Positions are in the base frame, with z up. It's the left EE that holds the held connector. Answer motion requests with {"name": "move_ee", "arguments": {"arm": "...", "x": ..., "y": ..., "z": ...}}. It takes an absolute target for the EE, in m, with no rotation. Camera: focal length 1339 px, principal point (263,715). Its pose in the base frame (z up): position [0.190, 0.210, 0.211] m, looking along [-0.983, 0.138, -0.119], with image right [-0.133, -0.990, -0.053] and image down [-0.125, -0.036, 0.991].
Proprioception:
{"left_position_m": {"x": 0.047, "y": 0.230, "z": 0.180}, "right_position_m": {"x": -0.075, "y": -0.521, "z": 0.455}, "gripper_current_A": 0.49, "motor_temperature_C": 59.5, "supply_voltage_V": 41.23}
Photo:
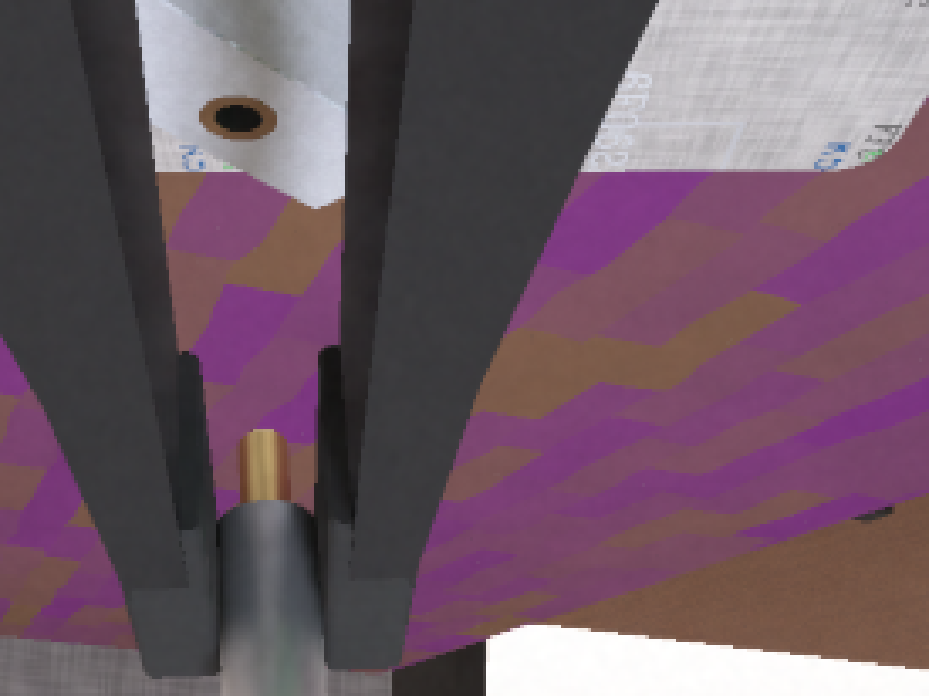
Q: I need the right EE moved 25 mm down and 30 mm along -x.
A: {"name": "move_ee", "arguments": {"arm": "right", "x": -0.105, "y": -0.521, "z": 0.430}}
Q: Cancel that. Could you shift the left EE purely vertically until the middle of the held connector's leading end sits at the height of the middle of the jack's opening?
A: {"name": "move_ee", "arguments": {"arm": "left", "x": 0.047, "y": 0.230, "z": 0.139}}
